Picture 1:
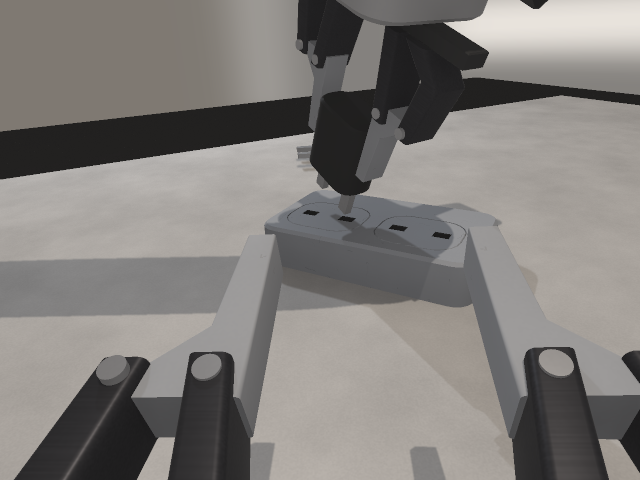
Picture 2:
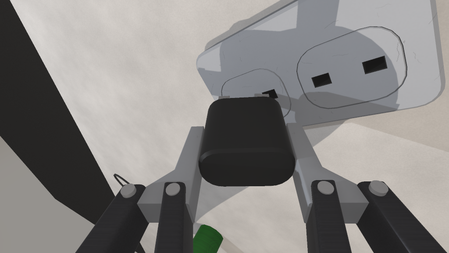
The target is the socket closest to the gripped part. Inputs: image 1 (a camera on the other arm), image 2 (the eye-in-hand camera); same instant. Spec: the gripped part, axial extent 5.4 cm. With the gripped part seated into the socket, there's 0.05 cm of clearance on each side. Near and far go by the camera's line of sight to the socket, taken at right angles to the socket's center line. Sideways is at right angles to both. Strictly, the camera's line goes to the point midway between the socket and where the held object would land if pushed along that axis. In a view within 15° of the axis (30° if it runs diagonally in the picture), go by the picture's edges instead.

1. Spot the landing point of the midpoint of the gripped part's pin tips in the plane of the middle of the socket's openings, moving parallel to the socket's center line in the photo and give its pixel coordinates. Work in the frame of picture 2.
[248, 91]
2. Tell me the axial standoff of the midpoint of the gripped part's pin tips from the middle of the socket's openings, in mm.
8.1 mm
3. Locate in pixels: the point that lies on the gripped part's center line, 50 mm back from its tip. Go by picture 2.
[245, 163]
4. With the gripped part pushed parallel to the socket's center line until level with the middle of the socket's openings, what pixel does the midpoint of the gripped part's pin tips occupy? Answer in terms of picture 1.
[333, 211]
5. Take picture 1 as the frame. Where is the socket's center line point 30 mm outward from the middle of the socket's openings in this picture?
[326, 161]
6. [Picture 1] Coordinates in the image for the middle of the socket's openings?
[328, 215]
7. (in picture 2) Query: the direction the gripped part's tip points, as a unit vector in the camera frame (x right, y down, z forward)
[0.05, -0.62, 0.78]
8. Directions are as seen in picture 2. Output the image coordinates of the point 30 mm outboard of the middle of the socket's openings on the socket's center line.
[233, 128]
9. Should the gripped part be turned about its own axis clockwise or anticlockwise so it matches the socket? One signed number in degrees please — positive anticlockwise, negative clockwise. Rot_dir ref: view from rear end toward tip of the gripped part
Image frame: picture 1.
27
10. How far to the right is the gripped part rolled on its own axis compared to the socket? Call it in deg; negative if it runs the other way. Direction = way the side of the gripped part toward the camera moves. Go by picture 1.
-27
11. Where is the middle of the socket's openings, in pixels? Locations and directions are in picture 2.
[253, 99]
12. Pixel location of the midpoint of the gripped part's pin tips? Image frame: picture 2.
[243, 97]
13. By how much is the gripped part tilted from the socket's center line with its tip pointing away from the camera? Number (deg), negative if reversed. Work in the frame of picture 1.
21
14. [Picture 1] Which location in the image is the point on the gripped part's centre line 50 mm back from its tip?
[352, 117]
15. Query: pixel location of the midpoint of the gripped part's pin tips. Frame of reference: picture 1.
[332, 197]
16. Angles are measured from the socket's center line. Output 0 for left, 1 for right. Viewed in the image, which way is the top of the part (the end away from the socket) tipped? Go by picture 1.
1
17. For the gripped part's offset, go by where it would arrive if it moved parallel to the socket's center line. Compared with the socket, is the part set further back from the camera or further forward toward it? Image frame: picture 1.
Further back
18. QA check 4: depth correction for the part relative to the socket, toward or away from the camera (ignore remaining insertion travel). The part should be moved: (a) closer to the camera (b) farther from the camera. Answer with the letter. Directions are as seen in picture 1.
a
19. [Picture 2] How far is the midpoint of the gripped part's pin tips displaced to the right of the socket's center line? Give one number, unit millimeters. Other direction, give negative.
-5.6
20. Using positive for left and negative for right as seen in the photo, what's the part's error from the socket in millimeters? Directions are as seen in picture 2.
+5.6 mm
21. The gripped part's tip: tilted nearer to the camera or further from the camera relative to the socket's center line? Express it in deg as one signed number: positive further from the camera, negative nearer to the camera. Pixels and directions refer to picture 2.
13
